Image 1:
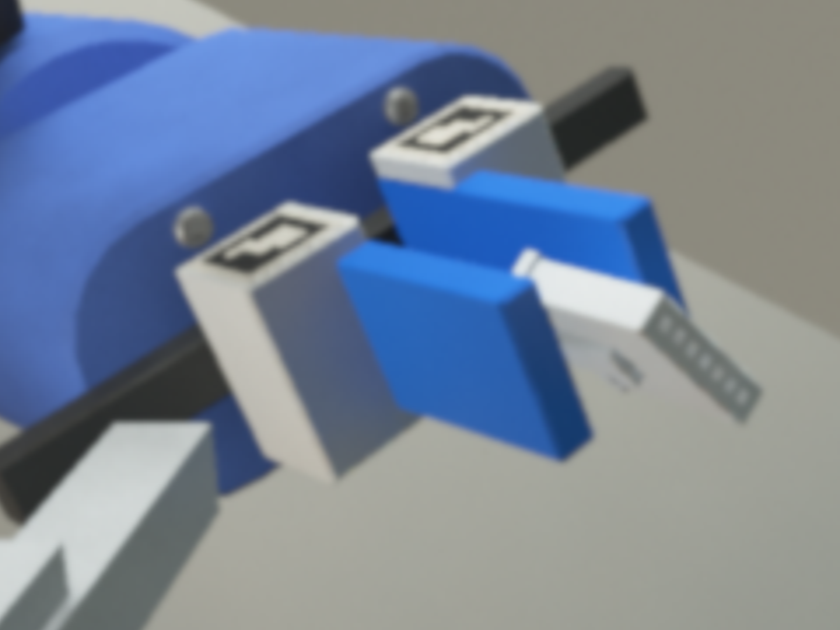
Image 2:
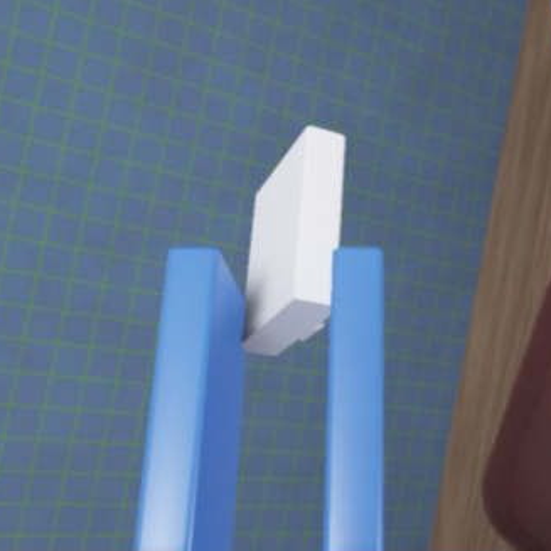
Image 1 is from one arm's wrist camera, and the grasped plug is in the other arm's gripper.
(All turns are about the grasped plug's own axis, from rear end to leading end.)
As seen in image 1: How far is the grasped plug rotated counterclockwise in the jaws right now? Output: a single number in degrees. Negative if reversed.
26

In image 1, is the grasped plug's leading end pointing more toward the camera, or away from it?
Toward

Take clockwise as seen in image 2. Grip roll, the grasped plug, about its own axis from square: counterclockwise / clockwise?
Clockwise

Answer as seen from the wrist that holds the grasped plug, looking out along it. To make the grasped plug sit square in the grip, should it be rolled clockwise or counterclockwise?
Counterclockwise

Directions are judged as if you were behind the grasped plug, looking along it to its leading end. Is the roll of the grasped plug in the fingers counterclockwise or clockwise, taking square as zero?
Clockwise
